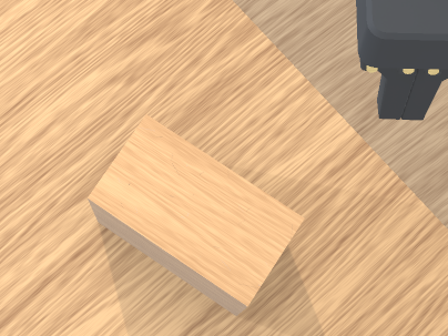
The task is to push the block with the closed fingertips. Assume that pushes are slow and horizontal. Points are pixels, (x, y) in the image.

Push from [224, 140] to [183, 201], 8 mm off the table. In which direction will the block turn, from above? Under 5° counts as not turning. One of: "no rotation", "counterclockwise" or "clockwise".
counterclockwise
